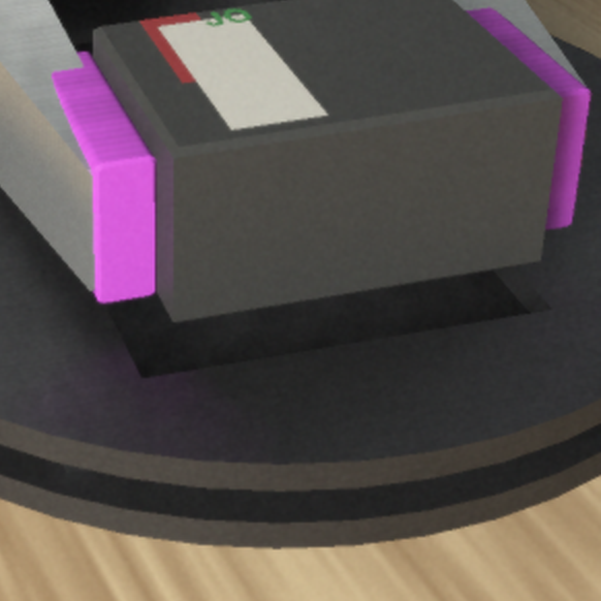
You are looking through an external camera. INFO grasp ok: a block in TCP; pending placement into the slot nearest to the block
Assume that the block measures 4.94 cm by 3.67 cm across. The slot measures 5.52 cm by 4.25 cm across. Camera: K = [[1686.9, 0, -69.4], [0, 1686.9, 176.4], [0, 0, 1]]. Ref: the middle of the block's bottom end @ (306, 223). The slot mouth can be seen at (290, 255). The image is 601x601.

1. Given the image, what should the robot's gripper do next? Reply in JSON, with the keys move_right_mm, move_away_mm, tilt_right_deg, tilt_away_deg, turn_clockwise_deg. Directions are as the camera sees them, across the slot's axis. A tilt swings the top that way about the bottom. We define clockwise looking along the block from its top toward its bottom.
{"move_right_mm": -1.9, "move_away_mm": -1.0, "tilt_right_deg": 0, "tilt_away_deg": 0, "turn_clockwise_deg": 0}
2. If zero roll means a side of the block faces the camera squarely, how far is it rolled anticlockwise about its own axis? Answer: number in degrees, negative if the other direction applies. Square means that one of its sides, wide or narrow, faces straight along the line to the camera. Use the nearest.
22.7
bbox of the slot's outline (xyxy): [58, 153, 552, 378]
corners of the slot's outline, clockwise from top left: (58, 208), (413, 153), (552, 309), (141, 378)
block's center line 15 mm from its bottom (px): (310, 127)
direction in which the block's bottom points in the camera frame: [0.07, 0.86, 0.51]
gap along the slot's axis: 5 mm
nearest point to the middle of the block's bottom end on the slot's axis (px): (291, 226)
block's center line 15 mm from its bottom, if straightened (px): (311, 127)
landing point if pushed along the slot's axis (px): (304, 252)
